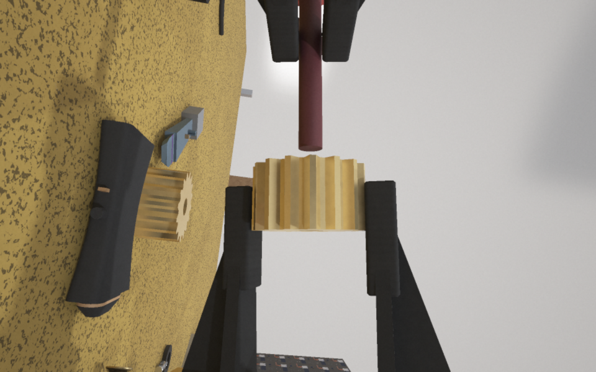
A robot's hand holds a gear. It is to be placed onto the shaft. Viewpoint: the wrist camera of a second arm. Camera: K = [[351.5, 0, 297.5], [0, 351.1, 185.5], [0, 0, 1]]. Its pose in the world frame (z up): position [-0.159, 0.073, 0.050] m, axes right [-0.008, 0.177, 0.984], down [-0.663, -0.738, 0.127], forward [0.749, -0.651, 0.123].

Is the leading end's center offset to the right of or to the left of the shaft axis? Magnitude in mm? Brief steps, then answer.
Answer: Leading end at [308, 167], shaft at [310, 148]
Gap along the axis ≈ 6.4 mm
Pushed straight on, it lands at [308, 147]
Its miss has a component of 1.7 px to the left
Scale that way ≈ 3.27 px/mm
Offset = 1.7 / 3.27 = 0.5 mm
Final answer: Left, 0.5 mm
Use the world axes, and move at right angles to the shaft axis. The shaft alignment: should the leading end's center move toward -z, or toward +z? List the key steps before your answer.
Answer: Move to the right ≈ 0.5 mm, along [-0.03, 0.20, 0.98]
Move away from the viewer ≈ 1.8 mm, along [0.64, -0.75, 0.17]
z: 0.5 × 0.98 + 1.8 × 0.17 = 0.8 mm
Final answer: +z
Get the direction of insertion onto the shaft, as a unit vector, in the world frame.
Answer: [0.77, 0.63, -0.10]
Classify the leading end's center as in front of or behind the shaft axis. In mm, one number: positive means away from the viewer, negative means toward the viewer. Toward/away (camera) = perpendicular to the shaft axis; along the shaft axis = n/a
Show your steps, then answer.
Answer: Leading end at [308, 167], shaft at [310, 148]
Gap along the axis ≈ 6.4 mm
Pushed straight on, it lands at [308, 147]
Its miss has a component of 1.5 px toward the viewer
Scale that way ≈ 0.84 px/mm
Offset = 1.5 / 0.84 = 1.8 mm
Final answer: -1.8
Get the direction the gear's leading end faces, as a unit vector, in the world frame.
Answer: [0.77, 0.63, -0.10]
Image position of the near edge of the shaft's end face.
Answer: [310, 145]
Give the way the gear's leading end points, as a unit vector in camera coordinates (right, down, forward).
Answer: [0.00, -0.99, 0.15]
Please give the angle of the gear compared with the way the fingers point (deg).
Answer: 0°
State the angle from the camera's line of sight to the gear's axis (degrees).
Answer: 78°
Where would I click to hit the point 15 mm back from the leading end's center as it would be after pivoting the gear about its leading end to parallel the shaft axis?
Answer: [308, 217]
